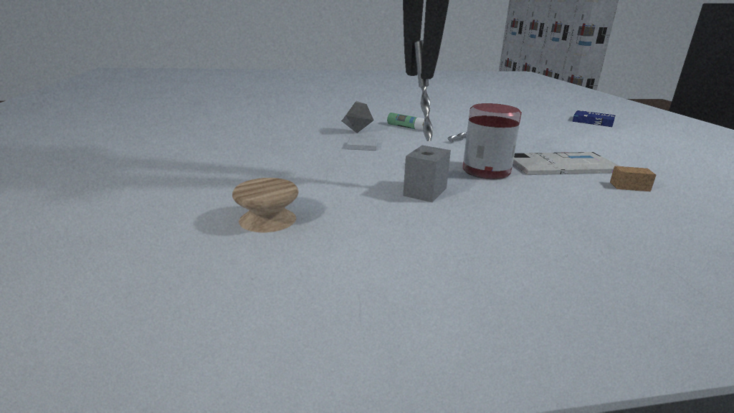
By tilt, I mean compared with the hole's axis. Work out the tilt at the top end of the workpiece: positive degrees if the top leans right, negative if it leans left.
-10°
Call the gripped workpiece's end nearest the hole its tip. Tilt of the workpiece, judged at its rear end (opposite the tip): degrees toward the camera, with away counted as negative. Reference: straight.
-12°
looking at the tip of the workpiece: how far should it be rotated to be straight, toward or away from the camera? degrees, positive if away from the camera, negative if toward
+12°
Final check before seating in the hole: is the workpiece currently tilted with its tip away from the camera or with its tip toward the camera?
It is tilted with its tip 12° toward the camera.
